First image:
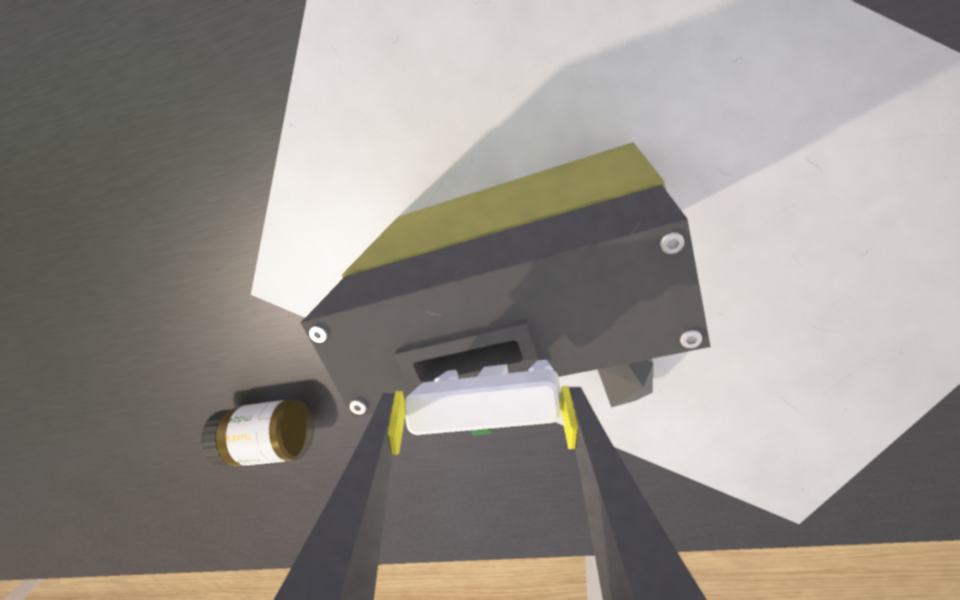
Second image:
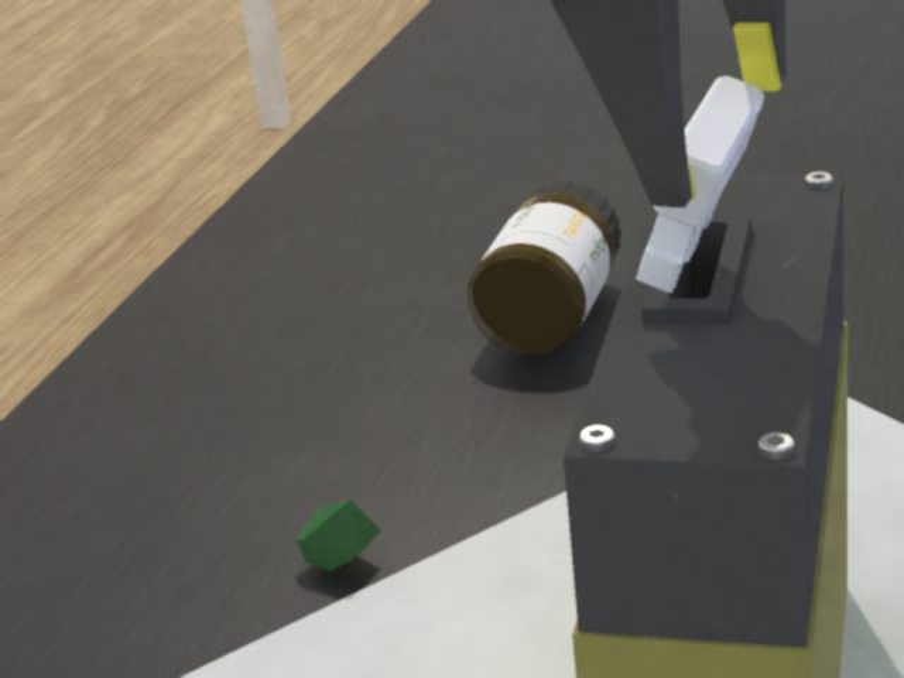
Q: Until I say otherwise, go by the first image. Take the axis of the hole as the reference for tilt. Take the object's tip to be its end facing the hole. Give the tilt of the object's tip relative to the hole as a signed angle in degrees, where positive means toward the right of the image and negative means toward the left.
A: +7°
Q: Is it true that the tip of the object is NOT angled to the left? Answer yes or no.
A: yes
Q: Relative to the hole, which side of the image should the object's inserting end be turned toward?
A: Left
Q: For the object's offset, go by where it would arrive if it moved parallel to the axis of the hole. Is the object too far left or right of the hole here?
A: right
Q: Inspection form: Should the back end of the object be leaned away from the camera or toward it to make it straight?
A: The back end should be leaned 20° away from the camera.
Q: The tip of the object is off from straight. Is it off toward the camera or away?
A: away
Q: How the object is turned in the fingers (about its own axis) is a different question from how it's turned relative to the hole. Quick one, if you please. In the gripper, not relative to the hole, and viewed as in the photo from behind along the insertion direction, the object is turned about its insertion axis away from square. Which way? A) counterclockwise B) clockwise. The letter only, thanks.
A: A
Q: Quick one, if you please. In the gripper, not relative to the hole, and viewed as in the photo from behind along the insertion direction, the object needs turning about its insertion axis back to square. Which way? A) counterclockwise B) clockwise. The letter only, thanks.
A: B
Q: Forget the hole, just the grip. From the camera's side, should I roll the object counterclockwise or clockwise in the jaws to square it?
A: clockwise
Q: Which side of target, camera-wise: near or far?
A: Near.
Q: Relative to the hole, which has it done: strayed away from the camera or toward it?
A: toward
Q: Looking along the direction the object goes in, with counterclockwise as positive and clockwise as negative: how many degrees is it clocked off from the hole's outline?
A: -7°
